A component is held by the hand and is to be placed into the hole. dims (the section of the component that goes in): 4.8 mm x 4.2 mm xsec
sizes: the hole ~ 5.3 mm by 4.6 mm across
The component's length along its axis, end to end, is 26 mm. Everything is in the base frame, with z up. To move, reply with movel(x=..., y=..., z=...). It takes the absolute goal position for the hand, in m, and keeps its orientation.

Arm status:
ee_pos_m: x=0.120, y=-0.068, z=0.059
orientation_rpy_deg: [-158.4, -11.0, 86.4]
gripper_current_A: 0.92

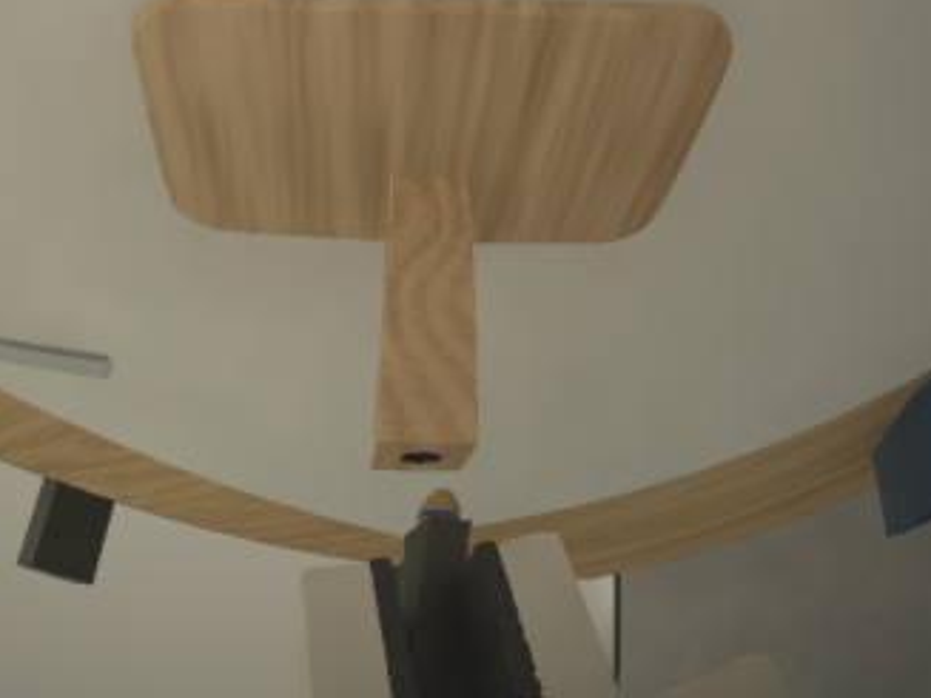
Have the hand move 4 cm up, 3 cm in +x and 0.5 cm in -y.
movel(x=0.150, y=-0.073, z=0.099)
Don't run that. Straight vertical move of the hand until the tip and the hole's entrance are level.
movel(x=0.120, y=-0.068, z=0.055)
